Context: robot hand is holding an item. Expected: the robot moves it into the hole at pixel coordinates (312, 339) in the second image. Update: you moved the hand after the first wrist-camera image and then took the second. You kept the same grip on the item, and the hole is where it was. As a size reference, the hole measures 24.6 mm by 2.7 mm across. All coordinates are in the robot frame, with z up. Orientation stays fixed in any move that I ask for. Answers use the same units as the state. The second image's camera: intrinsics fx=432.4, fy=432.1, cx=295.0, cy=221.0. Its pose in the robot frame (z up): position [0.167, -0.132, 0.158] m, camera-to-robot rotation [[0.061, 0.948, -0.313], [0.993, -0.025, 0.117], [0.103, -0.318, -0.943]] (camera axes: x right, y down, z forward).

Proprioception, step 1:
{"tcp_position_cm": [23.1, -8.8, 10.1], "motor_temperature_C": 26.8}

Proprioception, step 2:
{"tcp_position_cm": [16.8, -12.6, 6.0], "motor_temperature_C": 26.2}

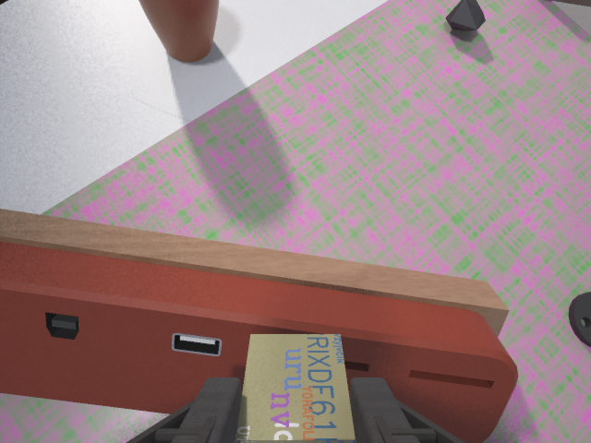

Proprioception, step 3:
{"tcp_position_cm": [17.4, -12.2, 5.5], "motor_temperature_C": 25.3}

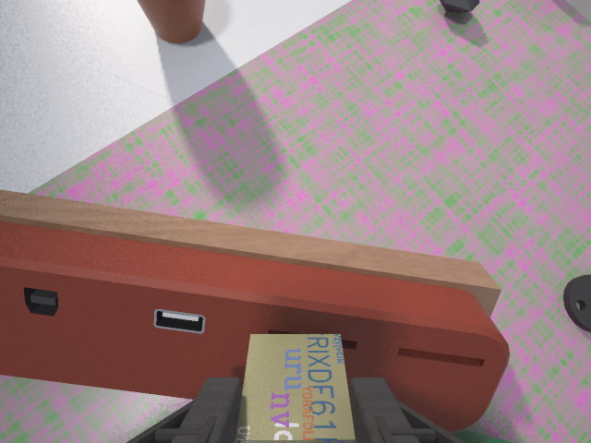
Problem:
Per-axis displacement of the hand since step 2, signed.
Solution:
[0.6, 0.4, -0.5]

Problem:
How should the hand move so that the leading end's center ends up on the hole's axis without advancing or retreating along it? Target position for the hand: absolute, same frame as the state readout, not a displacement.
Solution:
[17.6, -11.7, 5.4]
